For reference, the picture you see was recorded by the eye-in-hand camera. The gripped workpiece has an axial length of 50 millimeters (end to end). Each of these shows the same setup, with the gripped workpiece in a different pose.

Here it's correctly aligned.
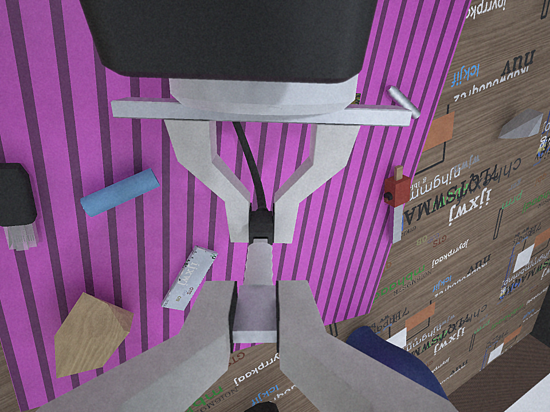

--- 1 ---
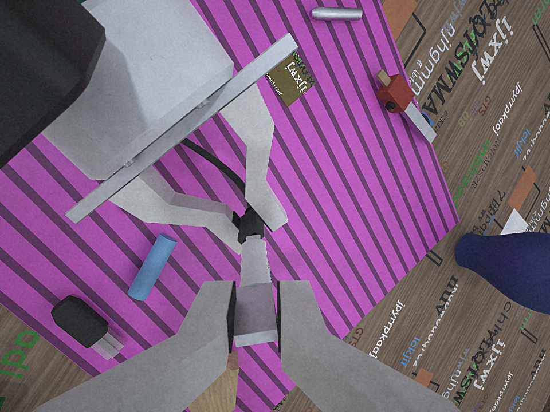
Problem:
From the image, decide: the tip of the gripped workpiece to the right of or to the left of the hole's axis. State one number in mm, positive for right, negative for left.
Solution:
+1.0
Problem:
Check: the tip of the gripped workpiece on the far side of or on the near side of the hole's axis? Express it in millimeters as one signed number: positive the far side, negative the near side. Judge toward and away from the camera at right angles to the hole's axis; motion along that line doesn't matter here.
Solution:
-0.8
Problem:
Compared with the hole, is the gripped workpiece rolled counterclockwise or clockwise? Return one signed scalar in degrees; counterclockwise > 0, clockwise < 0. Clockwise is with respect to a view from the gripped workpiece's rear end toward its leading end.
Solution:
-30
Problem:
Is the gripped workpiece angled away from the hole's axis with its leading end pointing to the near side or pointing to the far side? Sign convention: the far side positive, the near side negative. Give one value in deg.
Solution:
-1
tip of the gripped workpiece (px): (253,237)
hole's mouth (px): (250,238)
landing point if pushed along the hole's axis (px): (253,236)

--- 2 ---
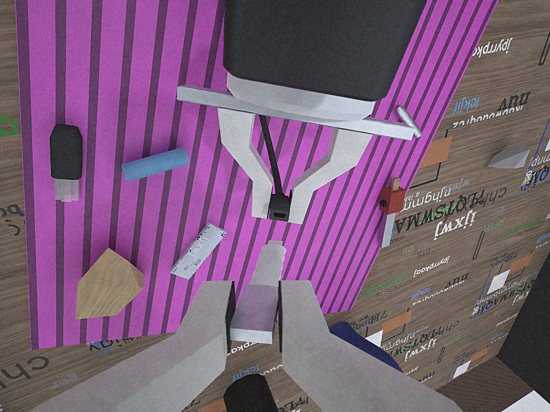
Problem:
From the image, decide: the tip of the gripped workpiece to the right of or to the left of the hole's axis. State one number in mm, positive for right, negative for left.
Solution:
-1.5
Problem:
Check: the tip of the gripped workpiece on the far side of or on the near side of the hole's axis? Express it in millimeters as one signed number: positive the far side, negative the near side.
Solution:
-1.0
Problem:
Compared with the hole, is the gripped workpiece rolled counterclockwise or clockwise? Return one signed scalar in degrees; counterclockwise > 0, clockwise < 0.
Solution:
+8
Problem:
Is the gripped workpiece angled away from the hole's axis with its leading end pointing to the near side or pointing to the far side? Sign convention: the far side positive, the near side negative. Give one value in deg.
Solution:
+1
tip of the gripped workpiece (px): (275,242)
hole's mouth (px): (279,215)
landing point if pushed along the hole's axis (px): (276,213)

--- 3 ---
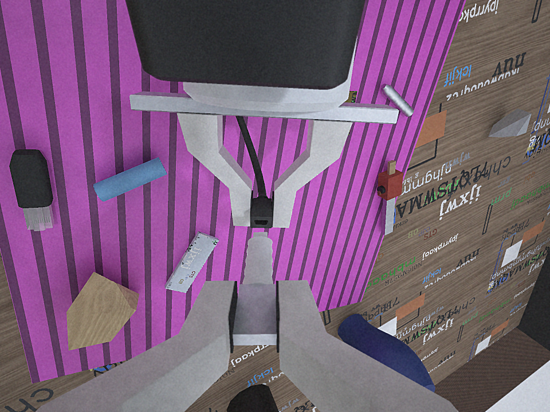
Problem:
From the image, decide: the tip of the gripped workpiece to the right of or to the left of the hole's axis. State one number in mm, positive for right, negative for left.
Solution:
0.0
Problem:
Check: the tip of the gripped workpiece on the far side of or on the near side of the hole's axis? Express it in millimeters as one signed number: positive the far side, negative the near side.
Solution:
-2.8
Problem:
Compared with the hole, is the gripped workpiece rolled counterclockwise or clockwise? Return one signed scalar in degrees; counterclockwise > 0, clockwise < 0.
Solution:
+1
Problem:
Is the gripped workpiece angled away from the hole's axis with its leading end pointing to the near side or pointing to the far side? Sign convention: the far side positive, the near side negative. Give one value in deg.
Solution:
-3
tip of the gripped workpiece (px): (260,233)
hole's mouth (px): (261,222)
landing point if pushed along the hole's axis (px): (261,216)

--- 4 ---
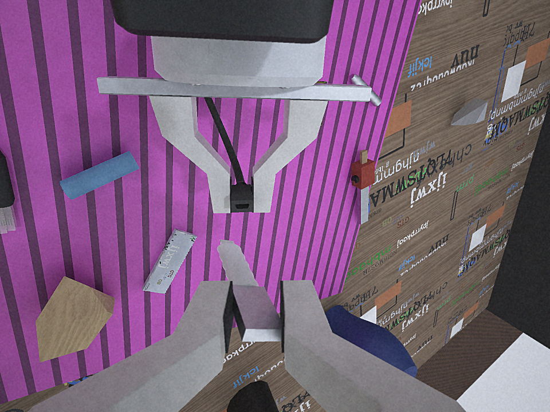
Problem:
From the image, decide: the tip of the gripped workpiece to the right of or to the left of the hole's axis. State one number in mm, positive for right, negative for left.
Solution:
-6.2
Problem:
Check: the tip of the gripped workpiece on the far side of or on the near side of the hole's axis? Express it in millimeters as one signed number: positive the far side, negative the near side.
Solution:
+7.6
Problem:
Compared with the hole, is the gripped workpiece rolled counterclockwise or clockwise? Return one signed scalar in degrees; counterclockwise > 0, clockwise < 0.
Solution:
-17
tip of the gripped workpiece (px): (226,241)
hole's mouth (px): (242,206)
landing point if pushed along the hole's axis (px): (227,222)
